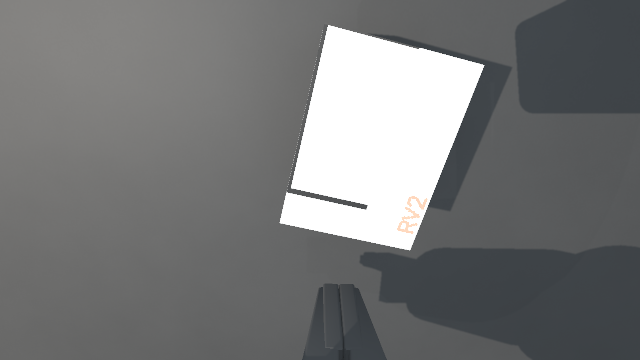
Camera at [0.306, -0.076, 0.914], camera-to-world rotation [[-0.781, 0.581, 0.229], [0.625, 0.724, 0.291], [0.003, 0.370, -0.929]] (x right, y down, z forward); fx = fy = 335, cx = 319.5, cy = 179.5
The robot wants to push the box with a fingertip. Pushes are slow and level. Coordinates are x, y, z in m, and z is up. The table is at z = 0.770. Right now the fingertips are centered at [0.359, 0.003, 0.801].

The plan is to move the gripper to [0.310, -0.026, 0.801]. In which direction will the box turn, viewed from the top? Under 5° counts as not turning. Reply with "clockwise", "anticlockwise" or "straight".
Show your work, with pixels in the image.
The push goes from [338, 291] to [395, 171].
In the image, it goes mostly up.
The center of mass is at [364, 134]. Projected to the push's height, it's at [367, 140].
The push's line passes right of the center of mass.
Pushing up, right of the center of mass, turns it counterclockwise.
Answer: anticlockwise
